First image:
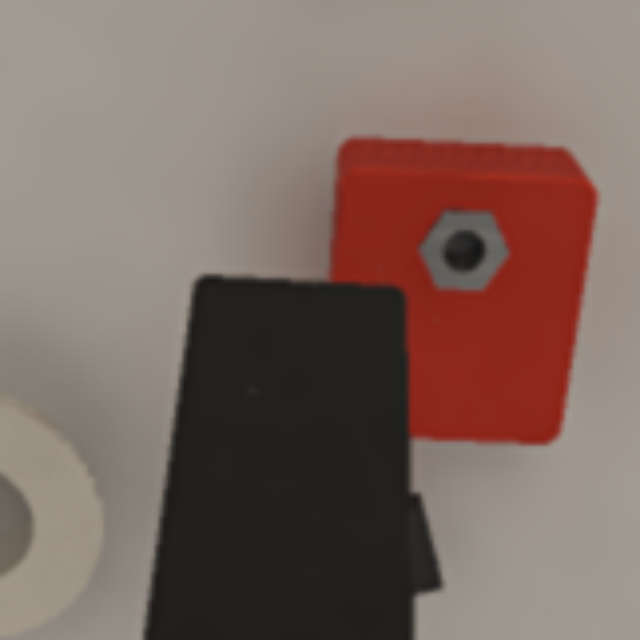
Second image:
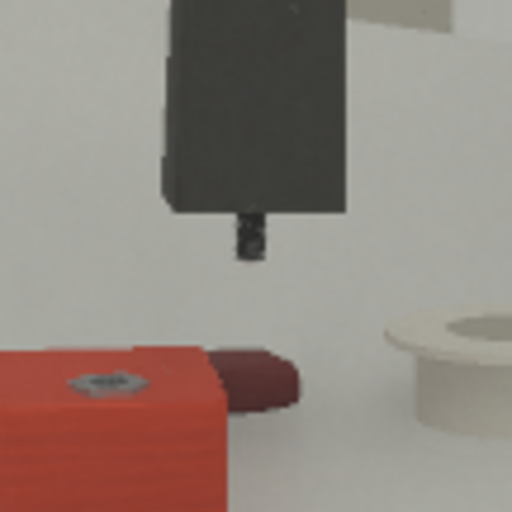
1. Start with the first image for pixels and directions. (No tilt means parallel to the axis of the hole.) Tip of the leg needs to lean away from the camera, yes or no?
Yes

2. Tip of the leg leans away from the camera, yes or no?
No

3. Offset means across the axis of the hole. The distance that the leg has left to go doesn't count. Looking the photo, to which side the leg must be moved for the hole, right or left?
Right

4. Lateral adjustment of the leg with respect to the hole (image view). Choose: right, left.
Right

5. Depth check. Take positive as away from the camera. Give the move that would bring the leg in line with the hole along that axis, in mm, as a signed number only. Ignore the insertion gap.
-3.9

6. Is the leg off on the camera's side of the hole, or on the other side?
the other side

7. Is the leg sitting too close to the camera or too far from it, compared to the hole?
Too far

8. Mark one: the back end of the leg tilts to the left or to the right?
left

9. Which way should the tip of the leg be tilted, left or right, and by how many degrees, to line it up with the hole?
Left, 2 degrees

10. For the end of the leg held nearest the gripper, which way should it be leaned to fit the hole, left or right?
right
